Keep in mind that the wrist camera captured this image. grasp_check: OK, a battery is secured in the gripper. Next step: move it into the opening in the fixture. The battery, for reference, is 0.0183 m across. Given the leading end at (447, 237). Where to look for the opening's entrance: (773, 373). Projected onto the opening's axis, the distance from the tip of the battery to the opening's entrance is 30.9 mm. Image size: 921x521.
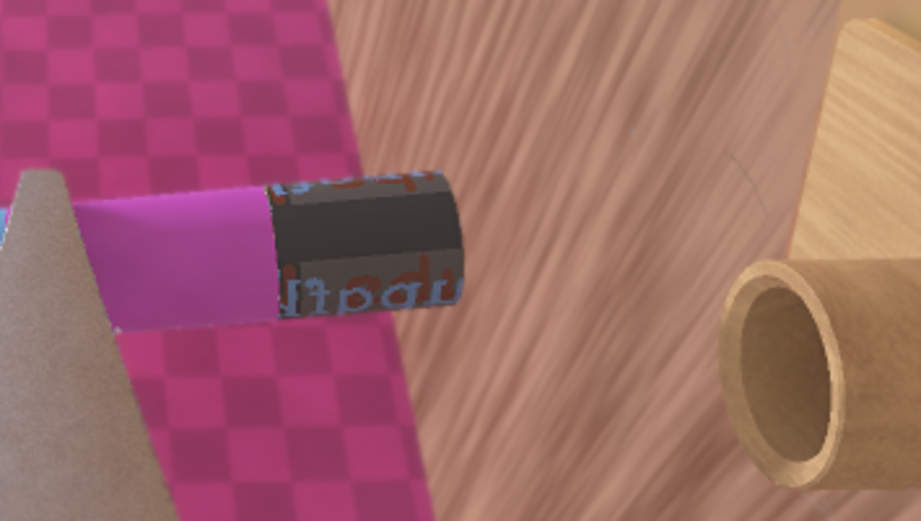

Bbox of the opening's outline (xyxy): [729, 287, 824, 462]
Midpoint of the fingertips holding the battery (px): (36, 247)
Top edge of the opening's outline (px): (765, 286)
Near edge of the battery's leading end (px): (464, 233)
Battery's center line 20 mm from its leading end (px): (298, 250)
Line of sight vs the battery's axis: 77°
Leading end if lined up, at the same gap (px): (509, 377)
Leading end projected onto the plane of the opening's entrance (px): (677, 233)
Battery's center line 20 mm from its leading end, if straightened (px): (298, 239)
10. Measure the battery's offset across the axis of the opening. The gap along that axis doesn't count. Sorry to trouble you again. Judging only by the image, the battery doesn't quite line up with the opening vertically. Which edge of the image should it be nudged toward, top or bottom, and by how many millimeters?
Bottom, 18 mm
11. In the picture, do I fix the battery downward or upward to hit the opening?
Fix it downward in the picture.
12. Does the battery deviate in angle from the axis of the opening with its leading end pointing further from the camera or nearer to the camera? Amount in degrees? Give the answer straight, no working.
3° nearer
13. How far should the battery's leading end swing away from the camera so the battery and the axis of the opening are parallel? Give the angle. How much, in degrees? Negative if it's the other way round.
3
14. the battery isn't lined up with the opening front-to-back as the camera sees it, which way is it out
back, away from the camera
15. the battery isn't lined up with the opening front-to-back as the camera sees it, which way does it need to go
forward, toward the camera
